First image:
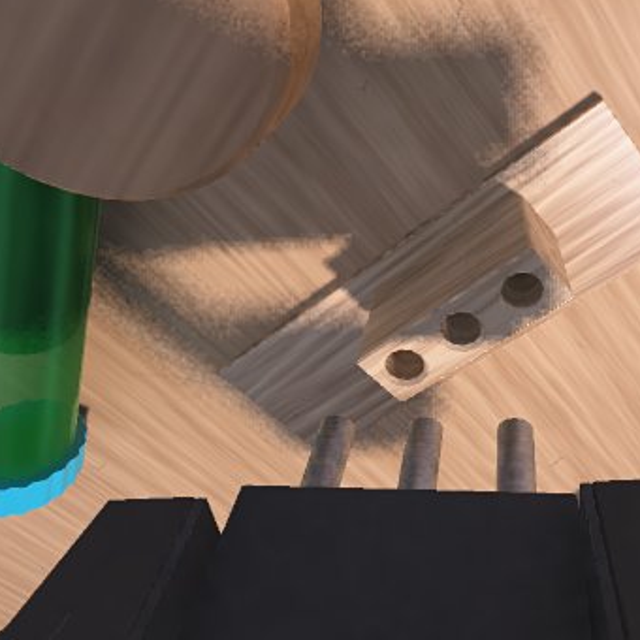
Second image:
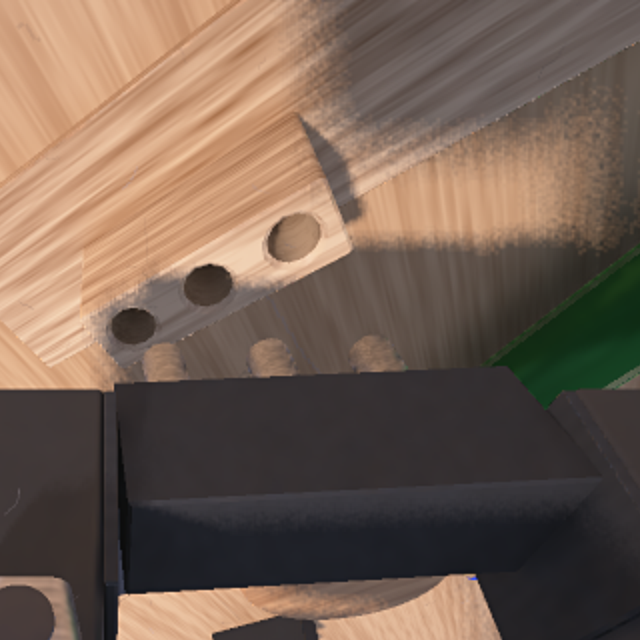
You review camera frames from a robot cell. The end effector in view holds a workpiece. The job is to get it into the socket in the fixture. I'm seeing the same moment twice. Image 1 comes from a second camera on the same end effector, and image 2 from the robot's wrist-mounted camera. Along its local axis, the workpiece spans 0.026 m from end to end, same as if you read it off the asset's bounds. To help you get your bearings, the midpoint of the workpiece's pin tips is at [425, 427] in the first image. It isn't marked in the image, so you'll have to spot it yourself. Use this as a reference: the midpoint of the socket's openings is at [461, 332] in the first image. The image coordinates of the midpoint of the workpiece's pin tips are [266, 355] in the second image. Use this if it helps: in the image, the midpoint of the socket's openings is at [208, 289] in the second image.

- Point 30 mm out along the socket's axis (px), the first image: [457, 517]
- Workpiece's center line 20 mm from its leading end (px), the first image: [400, 603]
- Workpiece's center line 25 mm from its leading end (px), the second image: [339, 528]
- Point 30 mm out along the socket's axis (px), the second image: [237, 465]
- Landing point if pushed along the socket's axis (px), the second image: [247, 273]
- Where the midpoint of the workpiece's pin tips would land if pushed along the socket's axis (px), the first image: [432, 345]
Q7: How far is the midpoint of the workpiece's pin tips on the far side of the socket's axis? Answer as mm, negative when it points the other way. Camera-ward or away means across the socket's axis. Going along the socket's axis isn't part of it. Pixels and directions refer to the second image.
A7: -0.8
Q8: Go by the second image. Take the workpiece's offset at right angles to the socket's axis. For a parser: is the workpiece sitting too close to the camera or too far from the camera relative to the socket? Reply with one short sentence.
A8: It is too close to the camera.
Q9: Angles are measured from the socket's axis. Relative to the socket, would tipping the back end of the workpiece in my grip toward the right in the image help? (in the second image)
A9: No
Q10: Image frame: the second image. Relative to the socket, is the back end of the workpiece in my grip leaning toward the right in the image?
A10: Yes
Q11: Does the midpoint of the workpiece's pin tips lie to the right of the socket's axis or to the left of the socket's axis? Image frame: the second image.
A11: Right
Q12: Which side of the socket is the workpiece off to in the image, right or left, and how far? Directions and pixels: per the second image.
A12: Right, 5.3 mm
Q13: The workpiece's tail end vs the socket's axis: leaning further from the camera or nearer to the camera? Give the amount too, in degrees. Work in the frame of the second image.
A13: Nearer, 4.5 degrees
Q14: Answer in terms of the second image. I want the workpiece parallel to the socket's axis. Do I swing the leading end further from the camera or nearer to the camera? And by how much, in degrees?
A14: Nearer, 4.5 degrees
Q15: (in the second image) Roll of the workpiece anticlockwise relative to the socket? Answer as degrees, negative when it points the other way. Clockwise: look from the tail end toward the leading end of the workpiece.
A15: -35.0
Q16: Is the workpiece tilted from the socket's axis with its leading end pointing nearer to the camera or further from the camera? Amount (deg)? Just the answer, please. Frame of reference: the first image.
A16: Nearer, 6.5 degrees
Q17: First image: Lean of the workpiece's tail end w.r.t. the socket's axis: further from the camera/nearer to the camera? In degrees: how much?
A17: Further, 6.5 degrees
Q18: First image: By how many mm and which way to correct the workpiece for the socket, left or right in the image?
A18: 4.4 mm right
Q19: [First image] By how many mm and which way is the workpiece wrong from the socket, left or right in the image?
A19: 4.4 mm left
